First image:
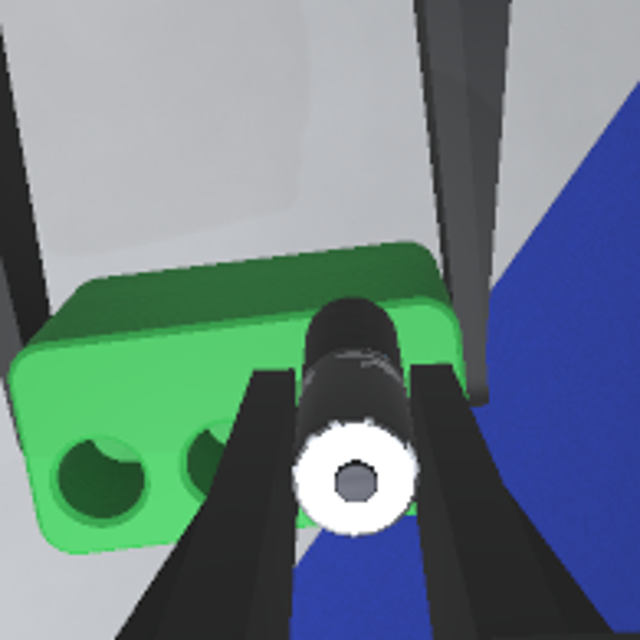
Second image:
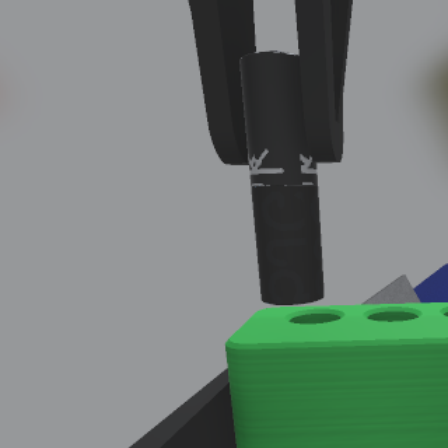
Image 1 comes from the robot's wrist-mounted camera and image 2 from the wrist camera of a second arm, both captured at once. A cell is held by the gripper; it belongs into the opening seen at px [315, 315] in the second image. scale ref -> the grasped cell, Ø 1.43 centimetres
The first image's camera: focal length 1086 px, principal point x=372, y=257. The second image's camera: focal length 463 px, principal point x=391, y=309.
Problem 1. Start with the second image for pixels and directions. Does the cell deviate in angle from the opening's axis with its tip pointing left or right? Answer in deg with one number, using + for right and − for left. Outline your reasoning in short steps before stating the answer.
Tip at x=293, y=299
50 mm back along its center line: x=275, y=60
If it were straight, that would be at x=275, y=60
The difference has a component of 0.0 px left
At about 5.01 px/mm, that's 0.0 / 5.01 = 0.0 mm
Its tail end leans asin(0.0 / 50) = 0° that way
Final answer: 0
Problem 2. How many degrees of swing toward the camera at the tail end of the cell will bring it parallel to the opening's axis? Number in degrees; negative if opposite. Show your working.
If it were straight, the cell would be seen about 78° from end-on
It's seen about 78° from end-on
Its tail end leans 78 - 78 = 0°
Final answer: 0
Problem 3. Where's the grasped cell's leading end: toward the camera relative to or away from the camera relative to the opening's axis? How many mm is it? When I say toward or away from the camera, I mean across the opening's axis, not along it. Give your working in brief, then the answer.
The second image: tip at x=293, y=299, opening at x=315, y=315
The first image: tip at x=351, y=340, opening at x=358, y=450
Let g be the gap along the axis, d the offset away from the second image's camera, and s the offset to the right in the second image
s ≈ -5.1 mm
In the second image it looks 4.2 mm out along the axis: 0.97 g + 0.25 d = 4.2
In the first image it looks -16.8 mm out along the axis: 0.4 g + 0.89 d + 0.22 s = -16.8
Solving: g = 10.0 mm, d = -22.1 mm
Final answer: 22.1 mm toward
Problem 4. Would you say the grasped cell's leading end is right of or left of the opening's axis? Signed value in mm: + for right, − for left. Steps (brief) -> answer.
Tip at x=293, y=299, opening at x=315, y=315
Gap along the axis ≈ 10.0 mm
Pushed straight in, it lands at x=296, y=340
Its miss has a component of 20.0 px left
Scale that way ≈ 3.92 px/mm
Offset = 20.0 / 3.92 = 5.1 mm
Final answer: -5.1
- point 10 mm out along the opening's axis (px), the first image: x=359, y=475
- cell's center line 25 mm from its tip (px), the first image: x=353, y=398
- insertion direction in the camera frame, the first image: [-0.03, -0.23, 0.97]
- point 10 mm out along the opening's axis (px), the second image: x=312, y=281
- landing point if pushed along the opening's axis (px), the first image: x=350, y=321
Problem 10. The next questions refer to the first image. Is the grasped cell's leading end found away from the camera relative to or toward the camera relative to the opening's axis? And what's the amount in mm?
22.7 mm toward
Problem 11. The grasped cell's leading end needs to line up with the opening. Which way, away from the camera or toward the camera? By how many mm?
22.7 mm away
